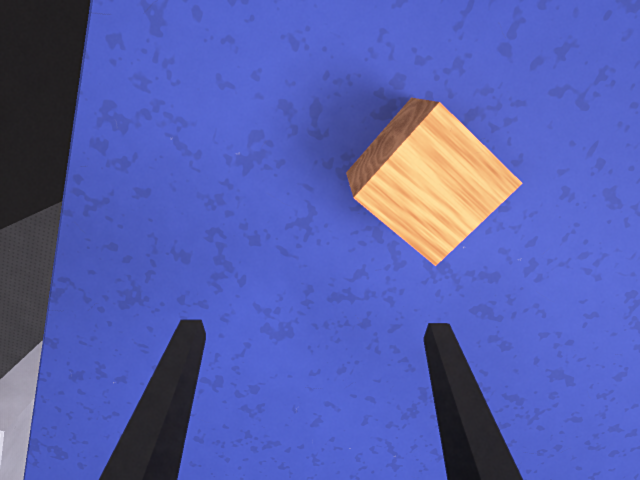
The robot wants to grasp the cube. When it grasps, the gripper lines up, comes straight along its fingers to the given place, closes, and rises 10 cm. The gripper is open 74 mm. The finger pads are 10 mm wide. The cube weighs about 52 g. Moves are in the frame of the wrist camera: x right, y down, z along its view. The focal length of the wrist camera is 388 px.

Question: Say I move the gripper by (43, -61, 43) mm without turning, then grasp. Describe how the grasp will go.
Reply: It's held firmly, and lifts cleanly.

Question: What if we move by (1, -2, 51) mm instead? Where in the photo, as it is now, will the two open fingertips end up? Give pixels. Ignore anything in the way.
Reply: (239, 297) and (398, 300)

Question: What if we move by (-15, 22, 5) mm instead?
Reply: (164, 386) and (378, 389)

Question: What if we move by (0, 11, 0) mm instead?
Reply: (204, 361) and (426, 364)

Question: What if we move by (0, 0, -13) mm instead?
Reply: (191, 336) and (437, 339)

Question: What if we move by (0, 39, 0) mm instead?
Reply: (204, 444) and (426, 447)

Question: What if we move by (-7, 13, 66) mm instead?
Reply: (230, 324) and (377, 326)

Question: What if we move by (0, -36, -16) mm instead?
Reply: (187, 217) and (441, 221)
